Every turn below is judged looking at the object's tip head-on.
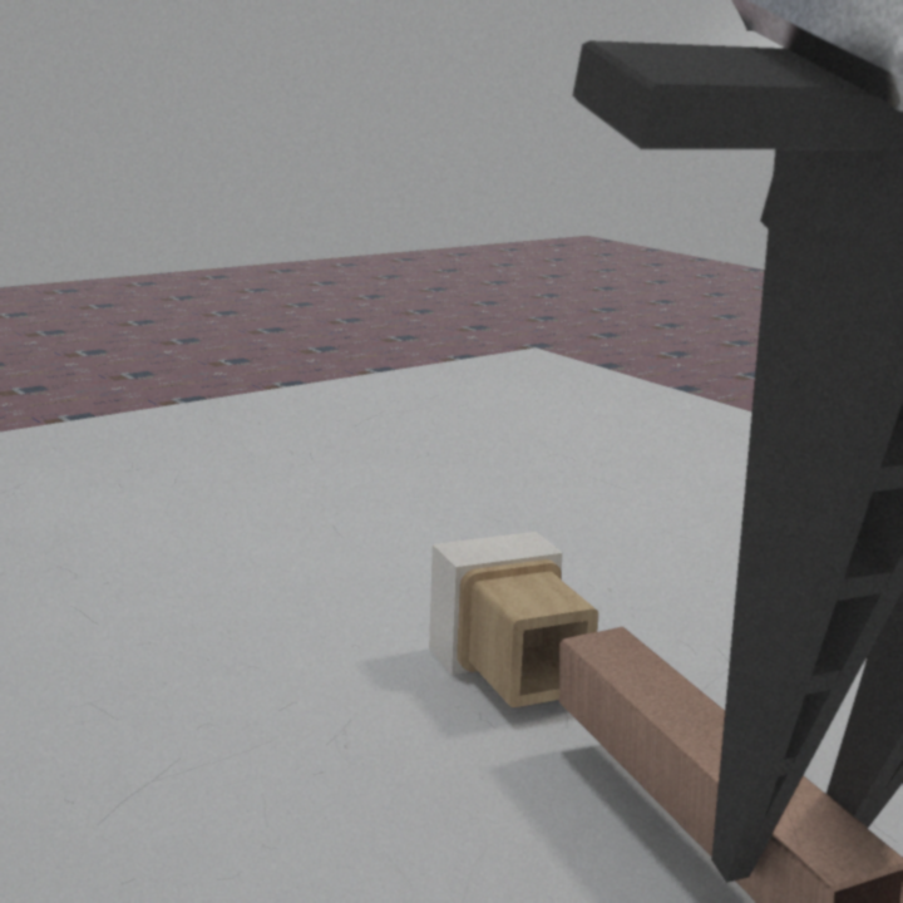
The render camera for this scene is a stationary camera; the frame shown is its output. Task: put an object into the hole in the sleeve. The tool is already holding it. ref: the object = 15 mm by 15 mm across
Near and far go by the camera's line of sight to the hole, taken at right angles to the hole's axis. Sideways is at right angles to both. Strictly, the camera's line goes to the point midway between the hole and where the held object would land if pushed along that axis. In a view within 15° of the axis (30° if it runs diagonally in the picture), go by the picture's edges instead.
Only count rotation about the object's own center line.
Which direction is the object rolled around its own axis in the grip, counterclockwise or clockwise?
clockwise
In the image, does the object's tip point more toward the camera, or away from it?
away
